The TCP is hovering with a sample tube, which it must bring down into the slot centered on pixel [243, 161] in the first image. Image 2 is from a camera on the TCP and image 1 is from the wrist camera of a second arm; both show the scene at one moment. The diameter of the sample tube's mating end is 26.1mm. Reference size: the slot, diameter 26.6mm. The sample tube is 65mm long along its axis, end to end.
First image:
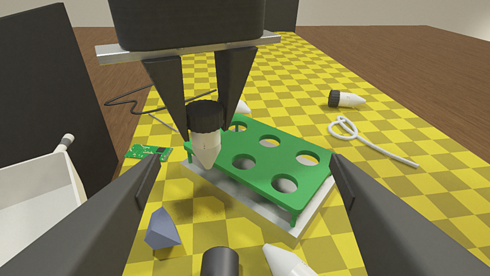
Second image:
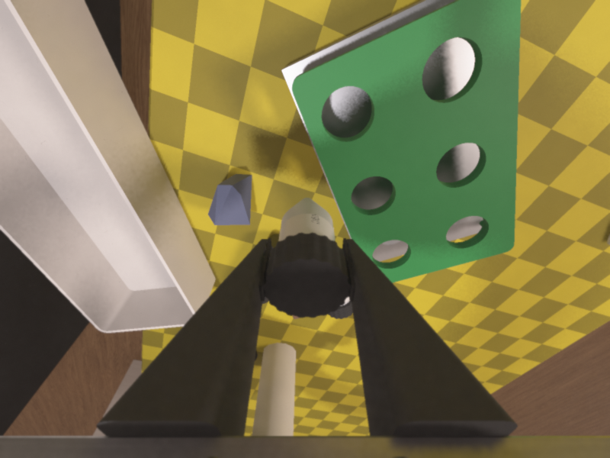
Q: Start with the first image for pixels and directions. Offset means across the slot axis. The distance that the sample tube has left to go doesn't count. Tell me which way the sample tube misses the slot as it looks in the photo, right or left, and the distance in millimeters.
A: Left, 36 millimeters
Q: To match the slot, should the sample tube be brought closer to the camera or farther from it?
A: Farther
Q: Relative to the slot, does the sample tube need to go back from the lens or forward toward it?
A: Back from the lens, 16 mm.
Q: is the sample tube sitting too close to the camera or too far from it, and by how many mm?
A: too close to the camera, 16 mm
